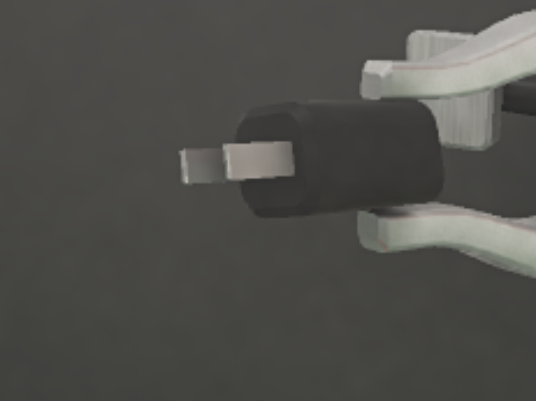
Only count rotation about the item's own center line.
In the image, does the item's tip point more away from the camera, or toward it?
Toward
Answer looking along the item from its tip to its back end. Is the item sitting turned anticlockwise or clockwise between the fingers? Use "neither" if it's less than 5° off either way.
Anticlockwise
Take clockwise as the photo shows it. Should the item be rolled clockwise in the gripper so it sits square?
Yes
